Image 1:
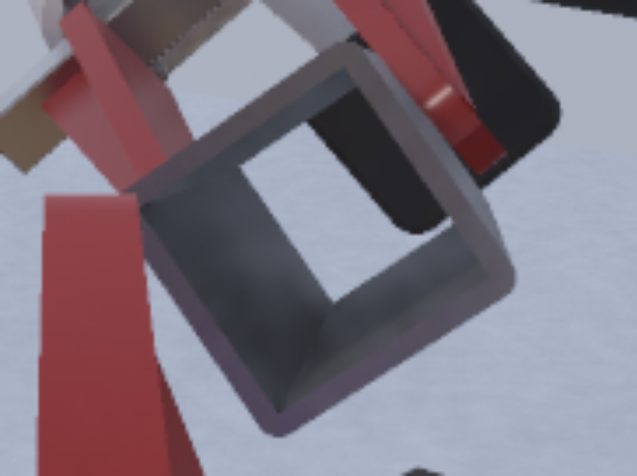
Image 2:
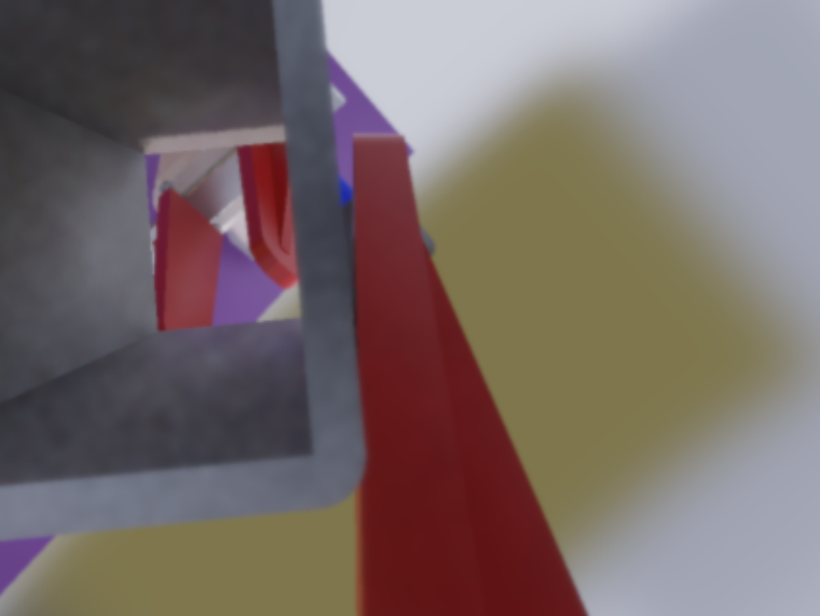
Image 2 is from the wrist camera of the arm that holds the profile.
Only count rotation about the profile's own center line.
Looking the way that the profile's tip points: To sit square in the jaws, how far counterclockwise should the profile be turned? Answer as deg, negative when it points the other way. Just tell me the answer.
-5
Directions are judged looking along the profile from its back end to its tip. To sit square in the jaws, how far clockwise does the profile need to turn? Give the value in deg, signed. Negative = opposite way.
5
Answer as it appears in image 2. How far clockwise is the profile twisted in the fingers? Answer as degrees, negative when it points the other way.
-5
